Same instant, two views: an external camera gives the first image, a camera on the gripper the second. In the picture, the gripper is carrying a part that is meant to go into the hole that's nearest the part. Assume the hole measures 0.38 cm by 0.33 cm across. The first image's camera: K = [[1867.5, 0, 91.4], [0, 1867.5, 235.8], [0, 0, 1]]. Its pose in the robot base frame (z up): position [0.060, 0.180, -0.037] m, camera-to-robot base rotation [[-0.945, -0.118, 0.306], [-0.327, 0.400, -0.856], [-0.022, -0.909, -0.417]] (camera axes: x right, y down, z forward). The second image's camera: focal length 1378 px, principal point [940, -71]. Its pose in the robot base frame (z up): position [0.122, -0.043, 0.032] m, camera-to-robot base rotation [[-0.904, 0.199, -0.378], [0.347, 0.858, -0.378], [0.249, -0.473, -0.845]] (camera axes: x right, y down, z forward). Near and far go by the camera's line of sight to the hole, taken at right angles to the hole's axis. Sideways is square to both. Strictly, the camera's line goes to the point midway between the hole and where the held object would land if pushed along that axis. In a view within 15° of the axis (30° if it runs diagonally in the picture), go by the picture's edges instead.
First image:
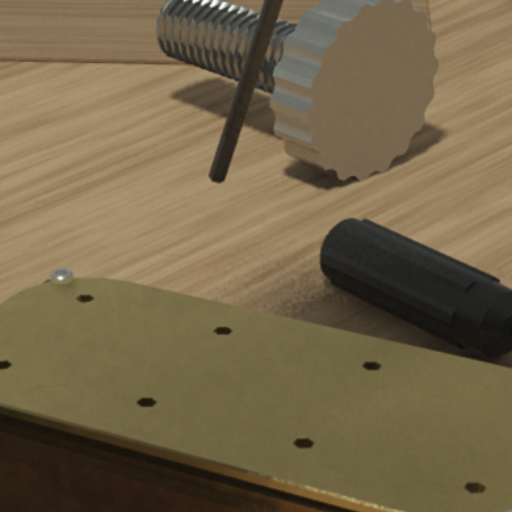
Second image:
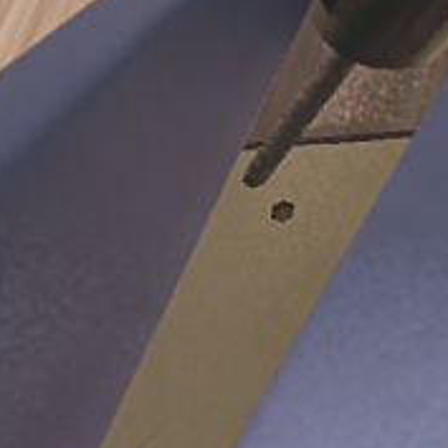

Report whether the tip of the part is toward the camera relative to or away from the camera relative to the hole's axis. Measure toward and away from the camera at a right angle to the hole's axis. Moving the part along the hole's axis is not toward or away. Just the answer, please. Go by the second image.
Toward
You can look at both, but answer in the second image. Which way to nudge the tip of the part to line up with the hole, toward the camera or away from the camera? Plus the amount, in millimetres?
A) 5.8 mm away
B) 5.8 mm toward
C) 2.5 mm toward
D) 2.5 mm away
A
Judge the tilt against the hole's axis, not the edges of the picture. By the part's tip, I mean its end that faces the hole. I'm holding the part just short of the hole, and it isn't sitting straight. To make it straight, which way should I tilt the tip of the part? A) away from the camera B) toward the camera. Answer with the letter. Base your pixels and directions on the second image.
B
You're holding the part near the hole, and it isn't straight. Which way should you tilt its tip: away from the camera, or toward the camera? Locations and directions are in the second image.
toward
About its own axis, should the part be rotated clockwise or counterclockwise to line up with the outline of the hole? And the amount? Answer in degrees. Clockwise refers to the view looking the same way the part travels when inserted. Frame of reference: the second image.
Unclear from this view: probably between 15.0° clockwise and 17.0° counterclockwise. A closer look or another angle would help.
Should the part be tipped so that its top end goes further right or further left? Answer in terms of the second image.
left
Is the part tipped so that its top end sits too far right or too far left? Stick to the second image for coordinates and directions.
right
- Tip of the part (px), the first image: [216, 179]
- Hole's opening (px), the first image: [222, 330]
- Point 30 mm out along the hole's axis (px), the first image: [224, 185]
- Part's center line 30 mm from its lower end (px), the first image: [260, 40]
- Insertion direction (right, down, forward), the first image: [0.02, 0.91, 0.42]
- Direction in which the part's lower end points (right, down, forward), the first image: [-0.21, 0.77, 0.61]
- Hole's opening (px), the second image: [282, 211]
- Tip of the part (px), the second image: [253, 178]
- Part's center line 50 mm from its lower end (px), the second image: [337, 65]
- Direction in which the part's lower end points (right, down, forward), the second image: [-0.55, 0.38, 0.74]
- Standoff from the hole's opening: 33.7 mm
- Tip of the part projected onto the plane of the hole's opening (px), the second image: [290, 246]
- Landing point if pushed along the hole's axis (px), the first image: [215, 345]
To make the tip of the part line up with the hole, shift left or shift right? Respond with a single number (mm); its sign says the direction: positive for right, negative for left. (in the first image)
1.4
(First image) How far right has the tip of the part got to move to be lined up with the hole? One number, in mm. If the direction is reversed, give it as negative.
1.4
